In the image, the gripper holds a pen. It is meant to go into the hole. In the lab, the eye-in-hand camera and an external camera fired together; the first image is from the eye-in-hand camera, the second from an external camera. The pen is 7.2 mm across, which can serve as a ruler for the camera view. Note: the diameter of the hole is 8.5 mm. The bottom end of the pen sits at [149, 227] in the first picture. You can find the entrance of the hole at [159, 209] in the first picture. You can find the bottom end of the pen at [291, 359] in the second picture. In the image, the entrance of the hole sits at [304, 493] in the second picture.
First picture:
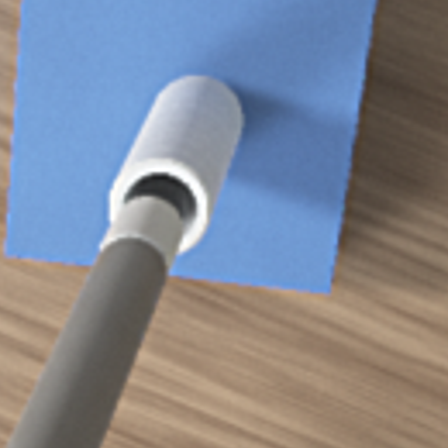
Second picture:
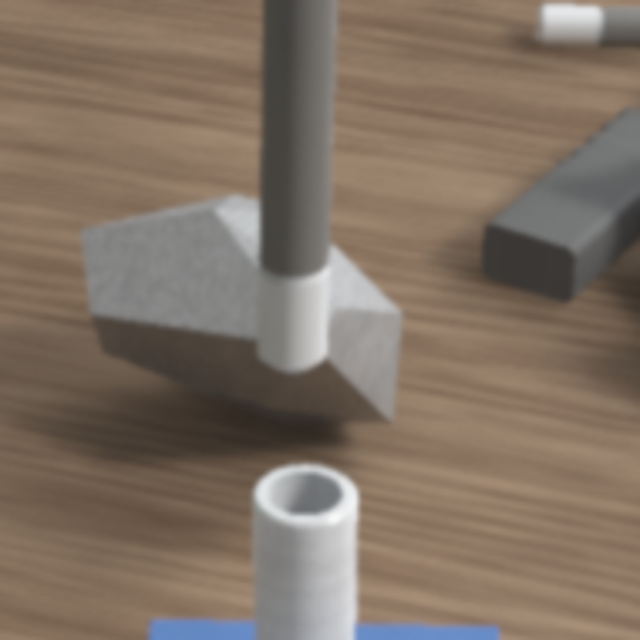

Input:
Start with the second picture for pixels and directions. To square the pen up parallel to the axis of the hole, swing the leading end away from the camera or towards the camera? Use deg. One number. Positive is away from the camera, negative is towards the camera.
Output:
3

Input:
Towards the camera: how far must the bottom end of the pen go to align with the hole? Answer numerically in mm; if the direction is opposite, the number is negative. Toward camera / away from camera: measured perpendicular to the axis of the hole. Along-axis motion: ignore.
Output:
-5.3

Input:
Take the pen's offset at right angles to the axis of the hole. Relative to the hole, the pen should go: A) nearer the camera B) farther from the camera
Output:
B
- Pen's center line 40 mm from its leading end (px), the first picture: [73, 402]
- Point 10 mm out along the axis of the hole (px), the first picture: [147, 239]
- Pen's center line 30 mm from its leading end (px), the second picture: [297, 95]
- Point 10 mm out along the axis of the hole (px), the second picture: [305, 417]
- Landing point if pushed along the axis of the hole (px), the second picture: [291, 521]
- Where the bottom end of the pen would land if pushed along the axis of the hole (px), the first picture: [176, 164]

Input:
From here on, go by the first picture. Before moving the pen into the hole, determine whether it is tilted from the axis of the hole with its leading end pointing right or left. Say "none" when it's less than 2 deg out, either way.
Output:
none

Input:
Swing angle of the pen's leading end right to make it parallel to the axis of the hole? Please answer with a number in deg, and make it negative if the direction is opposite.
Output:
0

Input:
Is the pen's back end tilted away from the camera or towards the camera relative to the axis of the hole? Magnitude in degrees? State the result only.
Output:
Away, 3 deg

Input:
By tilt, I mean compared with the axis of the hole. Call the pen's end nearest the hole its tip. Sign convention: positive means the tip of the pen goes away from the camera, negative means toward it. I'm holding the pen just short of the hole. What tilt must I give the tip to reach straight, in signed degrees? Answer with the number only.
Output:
3
